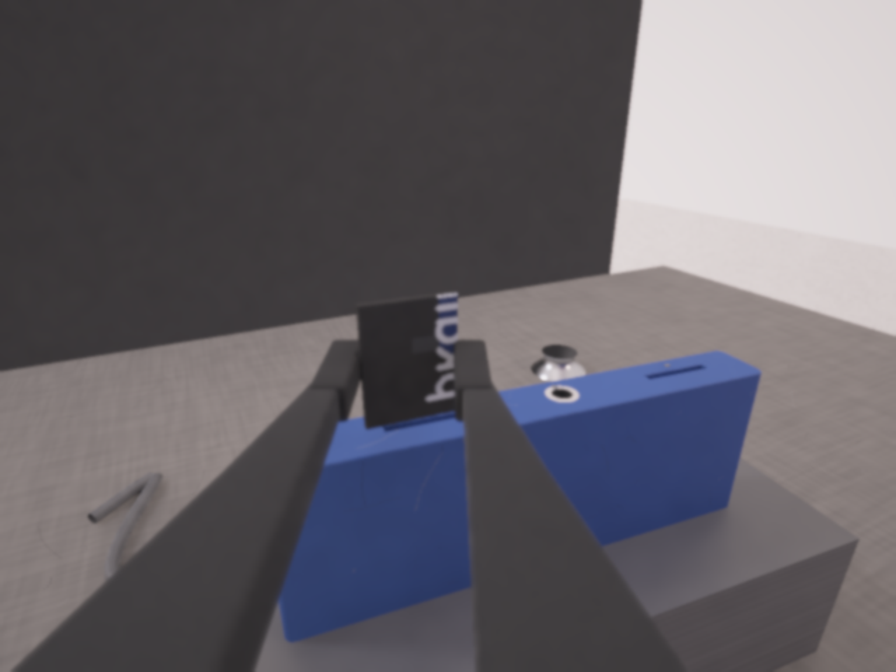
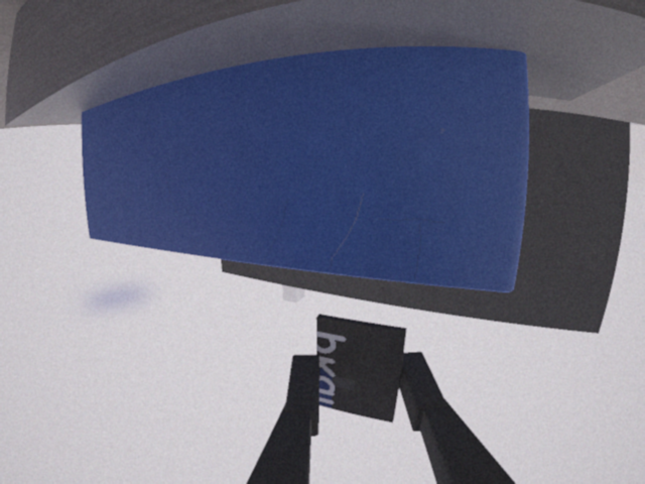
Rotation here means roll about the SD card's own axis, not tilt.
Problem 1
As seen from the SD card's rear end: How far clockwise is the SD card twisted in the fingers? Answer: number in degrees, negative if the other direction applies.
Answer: -22

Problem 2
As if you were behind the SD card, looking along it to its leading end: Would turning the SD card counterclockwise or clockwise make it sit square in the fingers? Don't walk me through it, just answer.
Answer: Clockwise

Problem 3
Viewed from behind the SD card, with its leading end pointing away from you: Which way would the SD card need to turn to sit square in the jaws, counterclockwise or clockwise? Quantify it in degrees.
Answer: Clockwise, 22 degrees

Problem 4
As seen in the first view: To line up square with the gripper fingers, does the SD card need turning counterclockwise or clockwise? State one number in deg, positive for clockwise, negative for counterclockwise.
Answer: 22
